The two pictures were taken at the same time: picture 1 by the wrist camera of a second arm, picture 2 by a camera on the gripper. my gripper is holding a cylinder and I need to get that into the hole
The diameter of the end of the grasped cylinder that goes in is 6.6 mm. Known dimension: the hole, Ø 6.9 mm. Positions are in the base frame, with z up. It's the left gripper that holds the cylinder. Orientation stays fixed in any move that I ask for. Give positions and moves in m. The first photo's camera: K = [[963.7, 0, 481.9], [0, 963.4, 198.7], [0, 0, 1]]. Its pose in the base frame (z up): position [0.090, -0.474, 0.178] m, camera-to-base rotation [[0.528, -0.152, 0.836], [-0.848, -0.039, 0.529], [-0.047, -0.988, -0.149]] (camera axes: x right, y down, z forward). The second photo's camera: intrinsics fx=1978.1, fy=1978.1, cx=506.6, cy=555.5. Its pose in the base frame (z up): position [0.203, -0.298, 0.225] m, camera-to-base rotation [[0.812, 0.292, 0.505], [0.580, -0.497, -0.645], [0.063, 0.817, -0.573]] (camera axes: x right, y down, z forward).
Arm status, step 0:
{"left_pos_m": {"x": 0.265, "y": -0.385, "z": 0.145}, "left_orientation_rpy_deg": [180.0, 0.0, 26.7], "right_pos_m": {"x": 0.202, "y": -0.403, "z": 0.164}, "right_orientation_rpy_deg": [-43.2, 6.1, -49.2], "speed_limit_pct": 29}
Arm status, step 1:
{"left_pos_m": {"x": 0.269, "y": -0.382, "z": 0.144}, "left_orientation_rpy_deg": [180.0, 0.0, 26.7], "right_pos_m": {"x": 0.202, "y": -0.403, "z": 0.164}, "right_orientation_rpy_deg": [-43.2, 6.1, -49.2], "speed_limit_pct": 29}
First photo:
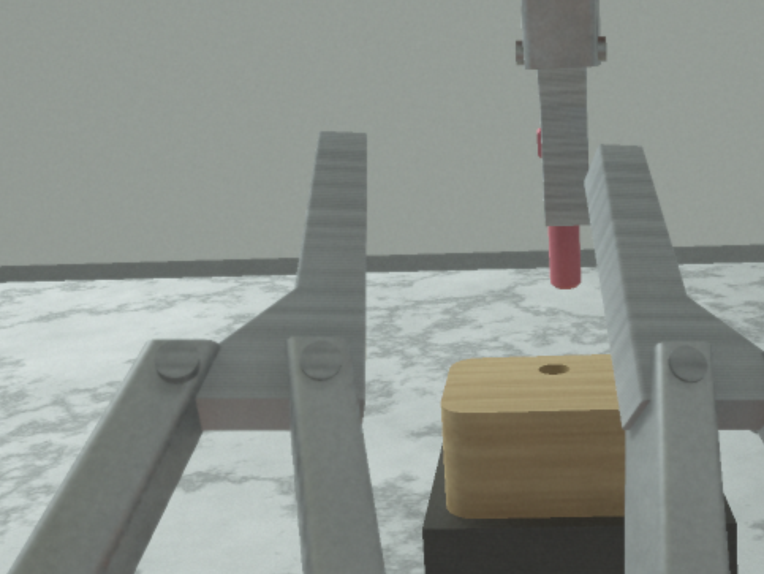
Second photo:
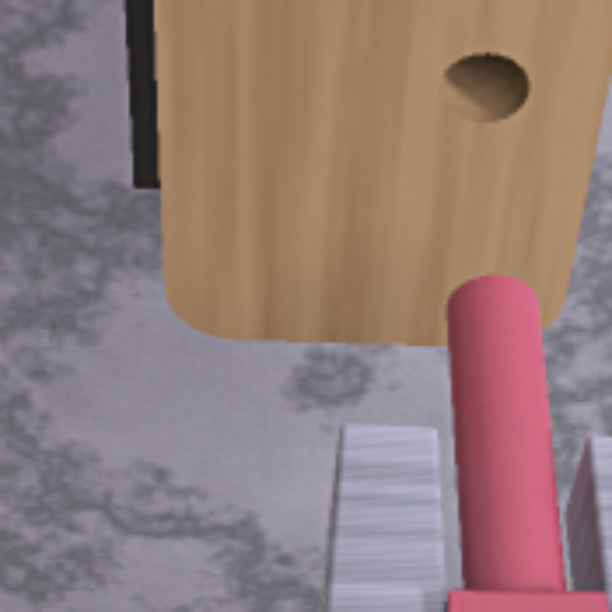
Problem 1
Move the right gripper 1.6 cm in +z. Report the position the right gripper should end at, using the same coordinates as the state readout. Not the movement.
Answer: {"x": 0.202, "y": -0.403, "z": 0.180}
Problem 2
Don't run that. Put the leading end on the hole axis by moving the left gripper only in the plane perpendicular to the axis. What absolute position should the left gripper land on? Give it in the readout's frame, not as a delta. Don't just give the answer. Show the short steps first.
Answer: Now at {"x": 0.269, "y": -0.382, "z": 0.144}
Move by {"x": -0.001, "y": 0.003, "z": 0.000}
x: 0.269 - 0.001 = 0.268
y: -0.382 + 0.003 = -0.379
z: 0.144 + 0.000 = 0.144
Answer: {"x": 0.268, "y": -0.379, "z": 0.144}
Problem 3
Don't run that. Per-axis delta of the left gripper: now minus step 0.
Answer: {"x": 0.004, "y": 0.003, "z": -0.001}
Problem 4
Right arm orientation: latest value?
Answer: [-43.2, 6.1, -49.2]
